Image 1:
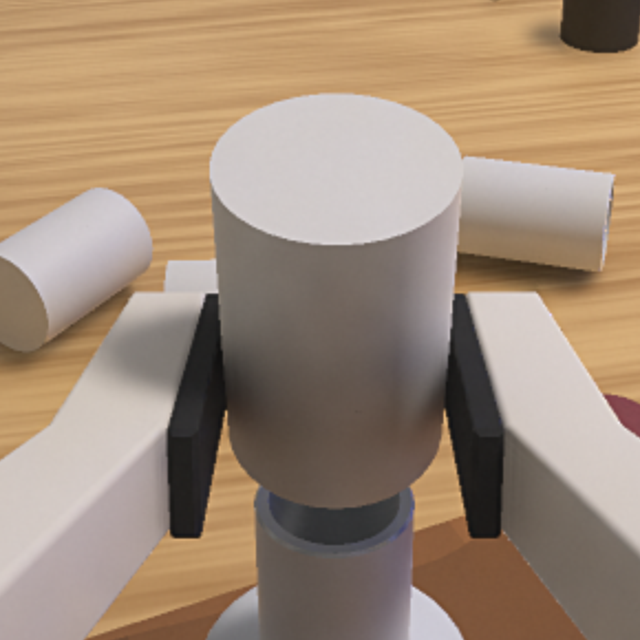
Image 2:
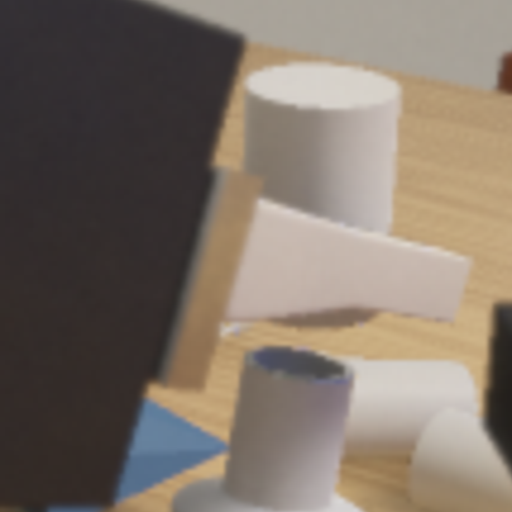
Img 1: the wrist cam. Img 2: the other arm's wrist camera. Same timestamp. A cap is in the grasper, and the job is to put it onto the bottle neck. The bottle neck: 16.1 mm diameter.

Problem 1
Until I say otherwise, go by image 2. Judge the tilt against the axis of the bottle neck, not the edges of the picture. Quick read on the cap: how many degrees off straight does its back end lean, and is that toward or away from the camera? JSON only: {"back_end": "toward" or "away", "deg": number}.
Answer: {"back_end": "toward", "deg": 9}
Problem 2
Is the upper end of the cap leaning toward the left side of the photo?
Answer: Yes
